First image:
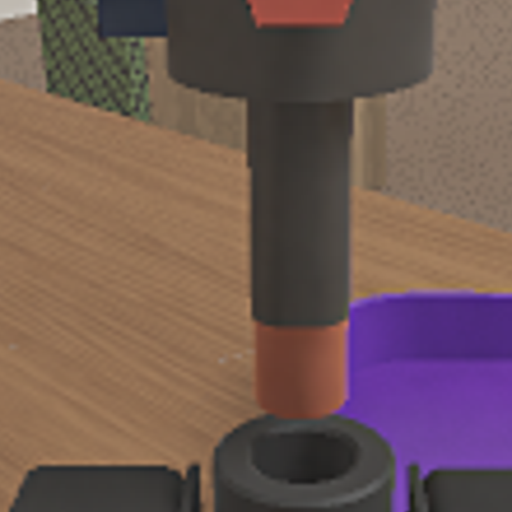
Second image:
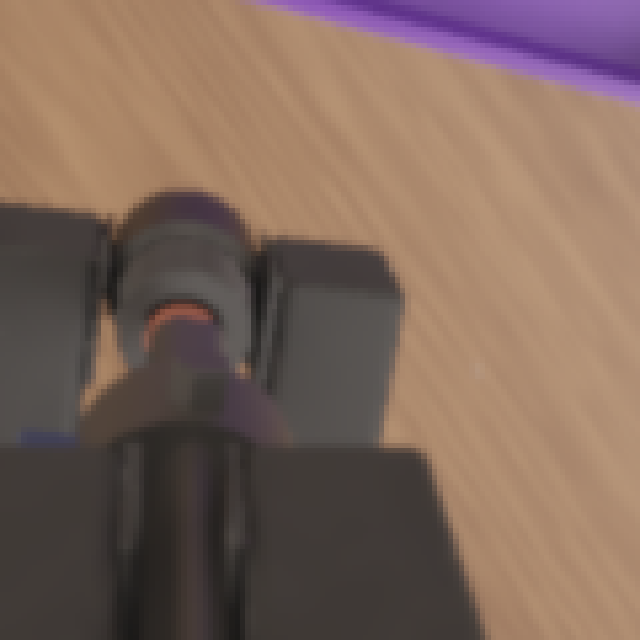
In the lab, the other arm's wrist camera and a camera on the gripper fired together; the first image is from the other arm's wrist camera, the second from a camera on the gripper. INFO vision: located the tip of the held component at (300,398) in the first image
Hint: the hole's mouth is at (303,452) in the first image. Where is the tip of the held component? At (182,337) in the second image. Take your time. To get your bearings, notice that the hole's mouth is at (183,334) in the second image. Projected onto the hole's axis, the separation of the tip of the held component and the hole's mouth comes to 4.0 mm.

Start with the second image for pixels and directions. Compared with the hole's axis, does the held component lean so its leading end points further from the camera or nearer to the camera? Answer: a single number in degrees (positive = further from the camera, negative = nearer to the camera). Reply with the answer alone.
0

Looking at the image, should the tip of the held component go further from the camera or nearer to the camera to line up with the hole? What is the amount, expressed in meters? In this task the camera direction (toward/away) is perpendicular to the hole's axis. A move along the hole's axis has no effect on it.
further, 0.001 m

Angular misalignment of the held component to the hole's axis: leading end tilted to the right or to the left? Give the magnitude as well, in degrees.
0°
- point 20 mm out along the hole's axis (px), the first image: (303,208)
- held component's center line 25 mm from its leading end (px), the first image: (299,79)
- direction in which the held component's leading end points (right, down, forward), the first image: [0.01, 0.92, 0.39]
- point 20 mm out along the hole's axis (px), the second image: (183,421)
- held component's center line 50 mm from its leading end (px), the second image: (182,625)
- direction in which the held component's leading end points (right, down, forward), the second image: [0.00, -0.32, 0.95]
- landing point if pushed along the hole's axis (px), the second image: (182,322)
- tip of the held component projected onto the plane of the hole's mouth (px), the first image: (300,443)
